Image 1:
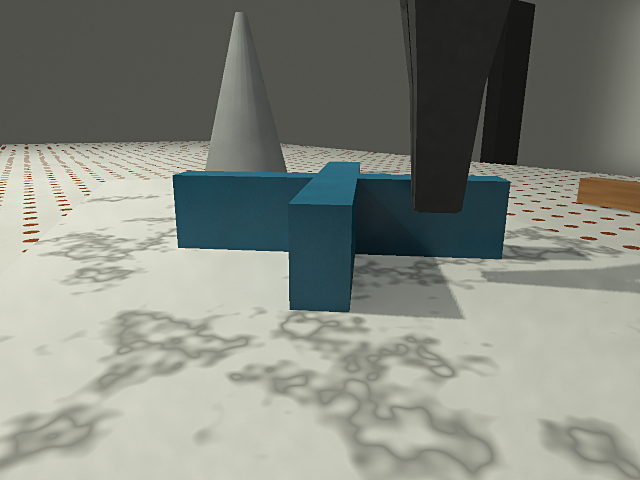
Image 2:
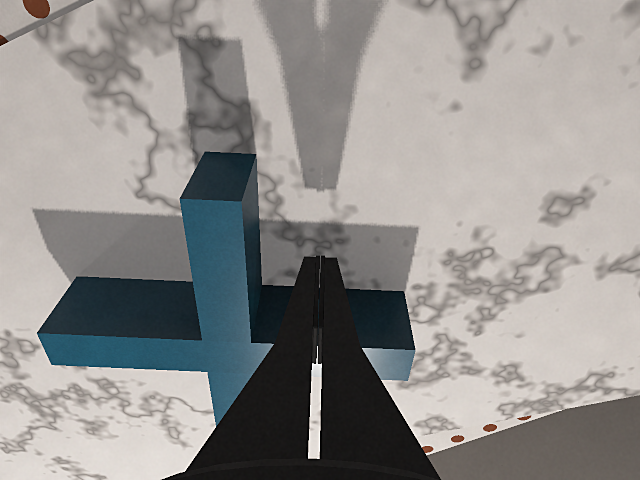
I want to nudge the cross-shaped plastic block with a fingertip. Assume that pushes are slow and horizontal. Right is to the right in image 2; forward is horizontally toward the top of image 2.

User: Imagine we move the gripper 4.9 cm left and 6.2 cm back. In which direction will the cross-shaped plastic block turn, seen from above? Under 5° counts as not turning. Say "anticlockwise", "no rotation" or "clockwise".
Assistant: clockwise

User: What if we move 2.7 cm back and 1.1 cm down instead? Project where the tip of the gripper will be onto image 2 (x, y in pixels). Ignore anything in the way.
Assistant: [320, 308]

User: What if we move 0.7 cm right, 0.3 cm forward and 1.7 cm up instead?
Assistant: [341, 301]

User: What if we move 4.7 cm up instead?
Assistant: [315, 396]

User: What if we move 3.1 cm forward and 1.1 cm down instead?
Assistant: [320, 173]

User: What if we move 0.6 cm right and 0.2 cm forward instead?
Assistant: [339, 268]
